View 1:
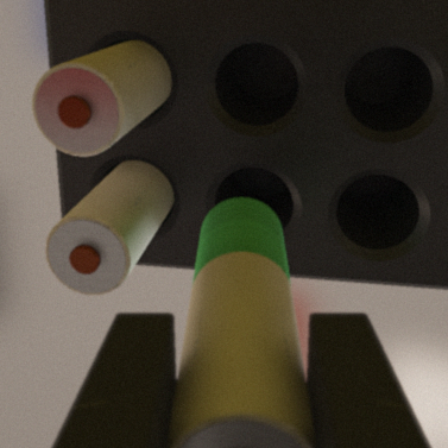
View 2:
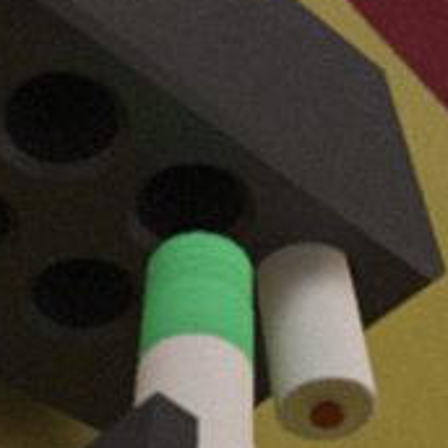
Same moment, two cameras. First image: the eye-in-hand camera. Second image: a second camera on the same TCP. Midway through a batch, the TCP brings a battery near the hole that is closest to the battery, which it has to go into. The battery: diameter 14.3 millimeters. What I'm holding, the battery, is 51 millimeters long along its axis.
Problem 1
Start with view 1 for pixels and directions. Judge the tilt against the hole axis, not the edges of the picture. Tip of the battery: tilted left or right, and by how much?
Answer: Left by 7°

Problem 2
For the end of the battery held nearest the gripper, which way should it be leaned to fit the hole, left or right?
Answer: left

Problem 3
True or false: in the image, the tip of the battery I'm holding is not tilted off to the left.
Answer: False

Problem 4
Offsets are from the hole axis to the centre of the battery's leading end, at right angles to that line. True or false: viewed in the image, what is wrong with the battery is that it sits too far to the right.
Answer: False

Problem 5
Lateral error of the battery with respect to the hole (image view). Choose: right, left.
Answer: Left
